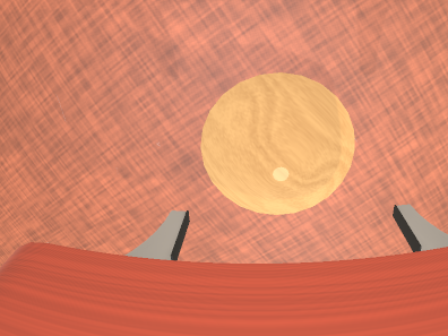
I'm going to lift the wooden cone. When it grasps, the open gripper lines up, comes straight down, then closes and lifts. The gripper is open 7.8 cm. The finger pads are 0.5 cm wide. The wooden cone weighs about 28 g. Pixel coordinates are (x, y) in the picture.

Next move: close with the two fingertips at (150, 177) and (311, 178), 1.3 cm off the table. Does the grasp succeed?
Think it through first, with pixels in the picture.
Way in: a finger hits the wooden cone at (313, 177).
Answer: No.
